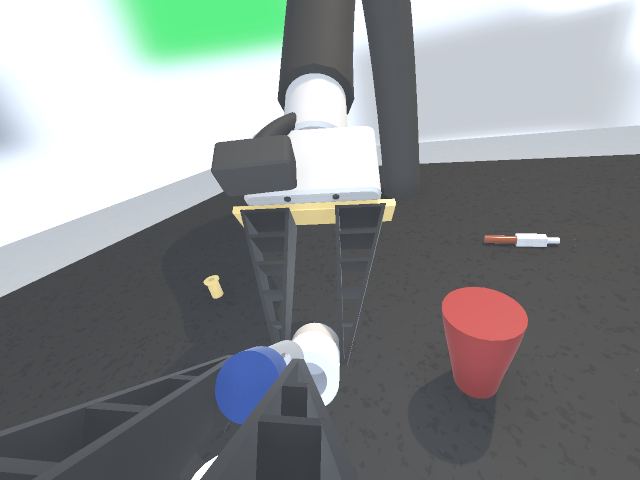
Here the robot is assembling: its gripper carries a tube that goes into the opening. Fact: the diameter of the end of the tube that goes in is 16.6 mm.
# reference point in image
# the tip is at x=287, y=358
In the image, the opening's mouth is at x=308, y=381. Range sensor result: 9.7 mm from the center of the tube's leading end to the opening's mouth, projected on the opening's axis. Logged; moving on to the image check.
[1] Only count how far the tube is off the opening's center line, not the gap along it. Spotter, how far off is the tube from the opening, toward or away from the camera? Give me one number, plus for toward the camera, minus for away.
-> +14 mm
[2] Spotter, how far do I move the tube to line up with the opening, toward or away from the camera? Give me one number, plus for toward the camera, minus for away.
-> -14 mm
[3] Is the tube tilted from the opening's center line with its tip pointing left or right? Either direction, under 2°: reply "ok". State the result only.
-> Right
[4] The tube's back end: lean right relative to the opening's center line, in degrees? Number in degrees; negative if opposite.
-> -7
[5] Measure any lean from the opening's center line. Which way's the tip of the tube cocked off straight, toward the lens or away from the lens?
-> Away
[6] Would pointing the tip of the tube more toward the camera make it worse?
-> No
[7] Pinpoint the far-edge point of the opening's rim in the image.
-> x=302, y=398
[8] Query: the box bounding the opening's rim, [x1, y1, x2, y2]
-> [289, 362, 327, 399]
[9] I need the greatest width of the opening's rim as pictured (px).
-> 39 px
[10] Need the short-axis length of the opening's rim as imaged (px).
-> 37 px
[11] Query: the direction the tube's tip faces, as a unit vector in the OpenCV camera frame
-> [0.08, 0.27, 0.96]
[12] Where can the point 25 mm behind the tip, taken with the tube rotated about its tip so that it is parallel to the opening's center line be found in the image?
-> x=273, y=390
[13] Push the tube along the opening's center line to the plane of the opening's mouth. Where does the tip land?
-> x=291, y=348
